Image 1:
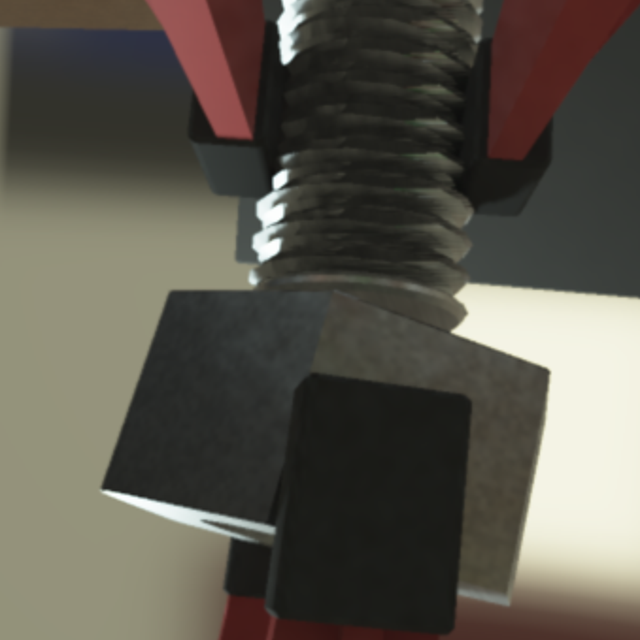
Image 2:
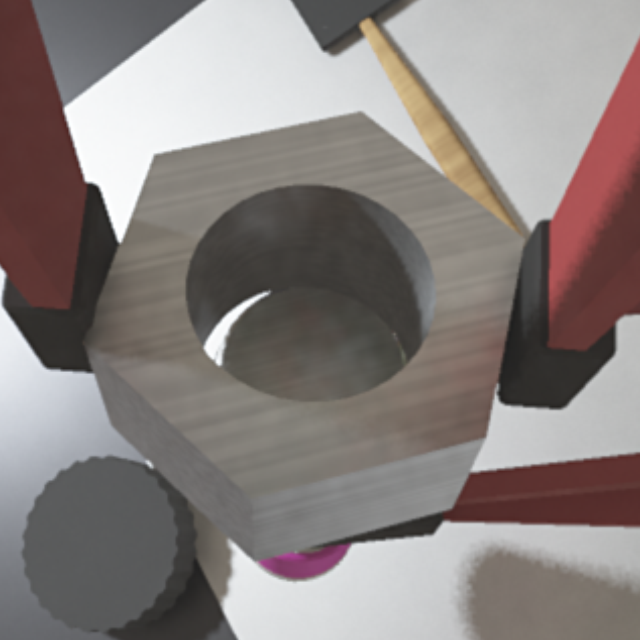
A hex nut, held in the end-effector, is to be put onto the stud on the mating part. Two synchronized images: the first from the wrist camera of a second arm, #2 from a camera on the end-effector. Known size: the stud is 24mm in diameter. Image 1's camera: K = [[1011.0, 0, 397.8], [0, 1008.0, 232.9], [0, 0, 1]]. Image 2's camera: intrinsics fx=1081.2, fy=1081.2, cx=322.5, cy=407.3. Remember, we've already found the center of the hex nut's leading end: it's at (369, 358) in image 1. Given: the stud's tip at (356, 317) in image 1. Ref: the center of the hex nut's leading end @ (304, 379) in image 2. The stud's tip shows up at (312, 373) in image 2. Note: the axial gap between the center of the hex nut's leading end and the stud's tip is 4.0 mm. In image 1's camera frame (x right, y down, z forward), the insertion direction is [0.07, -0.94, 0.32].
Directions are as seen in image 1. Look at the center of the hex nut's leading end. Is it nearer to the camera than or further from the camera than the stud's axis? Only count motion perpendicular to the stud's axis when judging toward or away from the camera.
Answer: Further

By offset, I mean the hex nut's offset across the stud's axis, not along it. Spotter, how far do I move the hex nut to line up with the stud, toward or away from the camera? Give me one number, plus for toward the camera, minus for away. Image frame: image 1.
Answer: +1.2 mm

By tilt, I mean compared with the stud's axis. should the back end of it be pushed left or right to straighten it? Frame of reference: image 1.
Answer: right

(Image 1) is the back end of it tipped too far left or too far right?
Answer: left

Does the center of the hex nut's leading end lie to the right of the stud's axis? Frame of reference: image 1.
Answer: Yes

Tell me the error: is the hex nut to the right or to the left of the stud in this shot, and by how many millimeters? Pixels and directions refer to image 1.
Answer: To the right, 1.7 millimeters

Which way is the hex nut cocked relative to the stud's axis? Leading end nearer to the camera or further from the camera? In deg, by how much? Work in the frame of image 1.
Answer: Further, 1.9°

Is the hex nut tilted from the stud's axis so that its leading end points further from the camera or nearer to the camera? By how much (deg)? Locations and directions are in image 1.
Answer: Further, 1.9°
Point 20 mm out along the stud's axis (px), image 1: (340, 510)
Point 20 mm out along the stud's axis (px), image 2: (317, 319)
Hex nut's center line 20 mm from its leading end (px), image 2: (311, 290)
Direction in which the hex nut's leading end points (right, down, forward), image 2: [-0.05, 0.41, 0.91]
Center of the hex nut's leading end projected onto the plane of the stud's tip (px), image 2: (303, 388)
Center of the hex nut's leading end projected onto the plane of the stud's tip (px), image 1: (372, 321)

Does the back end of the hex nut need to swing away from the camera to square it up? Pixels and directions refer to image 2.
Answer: No

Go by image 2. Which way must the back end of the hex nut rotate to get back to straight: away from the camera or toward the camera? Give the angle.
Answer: Toward the camera, 10.4°
